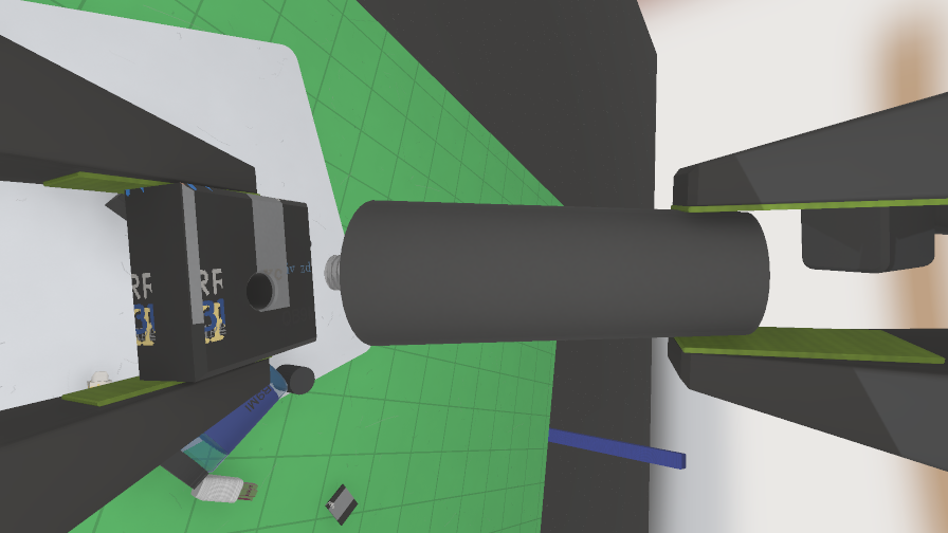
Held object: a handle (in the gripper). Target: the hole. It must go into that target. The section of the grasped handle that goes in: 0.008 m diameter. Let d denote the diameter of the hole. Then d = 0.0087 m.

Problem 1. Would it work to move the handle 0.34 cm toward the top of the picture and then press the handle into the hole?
No. That move goes the wrong way. Swing the handle's back end 2.7° toward the top of the picture, pivoting on its leading end. Shift the handle 0.34 cm toward the bottom of the picture. Then push it straight in.
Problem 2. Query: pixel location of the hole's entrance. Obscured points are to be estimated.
(263, 291)
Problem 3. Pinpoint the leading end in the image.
(334, 272)
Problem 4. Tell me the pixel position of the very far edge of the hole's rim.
(276, 290)
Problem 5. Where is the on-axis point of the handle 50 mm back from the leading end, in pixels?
(567, 273)
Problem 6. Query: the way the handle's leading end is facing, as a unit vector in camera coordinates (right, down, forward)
[-0.97, 0.00, 0.24]
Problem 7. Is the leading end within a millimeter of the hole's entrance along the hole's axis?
No
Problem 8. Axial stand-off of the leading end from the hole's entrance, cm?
1.91 cm
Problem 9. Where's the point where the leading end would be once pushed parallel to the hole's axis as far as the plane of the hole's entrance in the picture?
(262, 276)
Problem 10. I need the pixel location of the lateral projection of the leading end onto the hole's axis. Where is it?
(334, 288)
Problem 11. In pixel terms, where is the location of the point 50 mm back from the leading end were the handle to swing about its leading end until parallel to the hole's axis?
(567, 260)
